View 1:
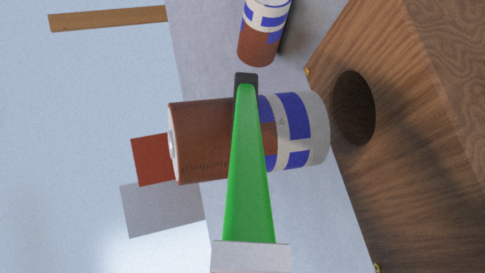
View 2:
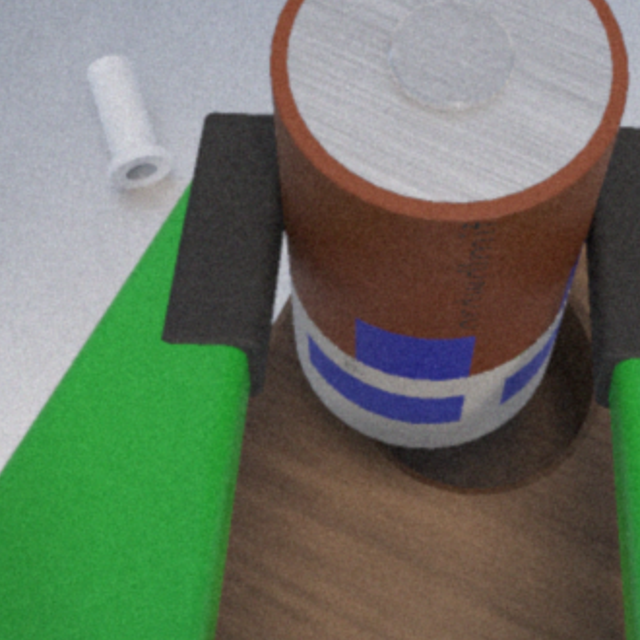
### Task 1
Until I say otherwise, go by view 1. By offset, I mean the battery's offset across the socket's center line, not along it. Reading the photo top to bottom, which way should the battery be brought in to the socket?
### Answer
Toward the top
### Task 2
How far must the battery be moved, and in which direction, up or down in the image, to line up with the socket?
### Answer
5.0 mm up
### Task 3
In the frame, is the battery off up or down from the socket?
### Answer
down
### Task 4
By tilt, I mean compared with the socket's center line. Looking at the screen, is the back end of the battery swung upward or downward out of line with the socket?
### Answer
upward
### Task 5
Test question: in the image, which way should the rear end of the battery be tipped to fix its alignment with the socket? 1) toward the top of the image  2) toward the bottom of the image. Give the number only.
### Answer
2
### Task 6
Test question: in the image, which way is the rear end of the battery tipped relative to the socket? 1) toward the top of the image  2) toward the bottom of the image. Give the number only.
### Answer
1
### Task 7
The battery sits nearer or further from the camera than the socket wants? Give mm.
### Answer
Further, 5.4 mm.
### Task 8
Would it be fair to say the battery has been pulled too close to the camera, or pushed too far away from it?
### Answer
pushed
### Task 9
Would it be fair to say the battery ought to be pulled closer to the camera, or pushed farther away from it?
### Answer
pulled
